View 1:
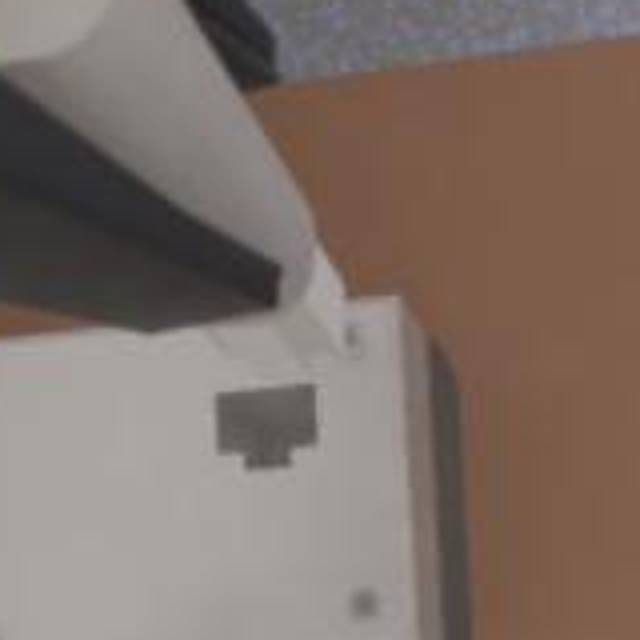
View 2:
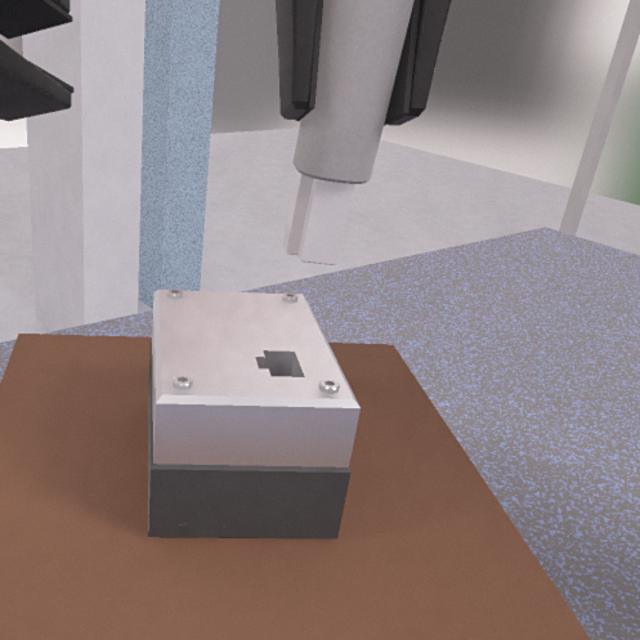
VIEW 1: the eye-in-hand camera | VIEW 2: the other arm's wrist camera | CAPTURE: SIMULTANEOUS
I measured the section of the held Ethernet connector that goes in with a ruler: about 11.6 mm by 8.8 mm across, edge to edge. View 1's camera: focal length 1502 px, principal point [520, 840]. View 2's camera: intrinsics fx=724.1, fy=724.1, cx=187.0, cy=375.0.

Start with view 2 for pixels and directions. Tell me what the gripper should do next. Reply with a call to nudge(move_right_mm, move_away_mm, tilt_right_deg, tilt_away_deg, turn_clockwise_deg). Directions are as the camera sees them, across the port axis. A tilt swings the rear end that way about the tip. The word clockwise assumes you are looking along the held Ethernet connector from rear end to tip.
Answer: nudge(-2.9, 11.6, -4, -1, -2)
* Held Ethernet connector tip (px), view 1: [287, 324]
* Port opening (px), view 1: [266, 419]
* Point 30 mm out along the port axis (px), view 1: [168, 337]
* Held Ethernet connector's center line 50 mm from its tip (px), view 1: [47, 15]
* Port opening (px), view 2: [283, 363]
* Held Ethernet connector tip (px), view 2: [312, 253]
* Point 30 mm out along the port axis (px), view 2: [300, 231]
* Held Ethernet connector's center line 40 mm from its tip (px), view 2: [363, 17]
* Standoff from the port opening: 29.6 mm
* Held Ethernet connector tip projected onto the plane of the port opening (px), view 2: [293, 390]
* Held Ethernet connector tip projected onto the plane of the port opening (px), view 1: [364, 408]

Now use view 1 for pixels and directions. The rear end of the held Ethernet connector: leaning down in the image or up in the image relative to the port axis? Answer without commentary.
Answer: Up

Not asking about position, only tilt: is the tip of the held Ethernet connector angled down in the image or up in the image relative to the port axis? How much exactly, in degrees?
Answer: Down, 4 deg

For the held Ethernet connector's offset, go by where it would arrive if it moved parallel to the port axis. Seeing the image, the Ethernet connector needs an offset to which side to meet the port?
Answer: The left

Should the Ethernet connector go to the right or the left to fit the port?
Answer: It should go to the left.
